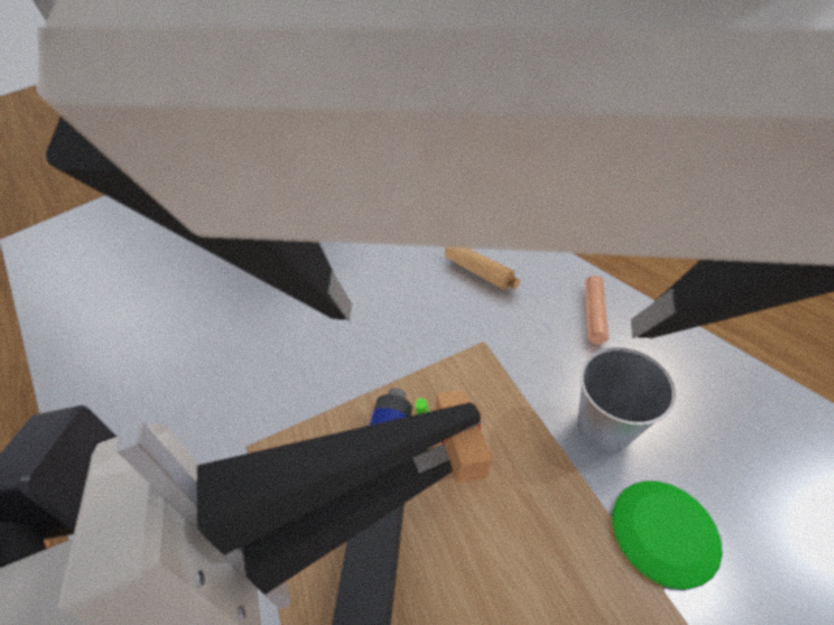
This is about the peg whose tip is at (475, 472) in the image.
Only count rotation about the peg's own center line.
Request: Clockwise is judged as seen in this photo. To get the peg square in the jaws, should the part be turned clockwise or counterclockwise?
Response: counterclockwise
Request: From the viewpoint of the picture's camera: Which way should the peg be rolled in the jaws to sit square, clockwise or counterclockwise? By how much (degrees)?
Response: counterclockwise, 11.3°
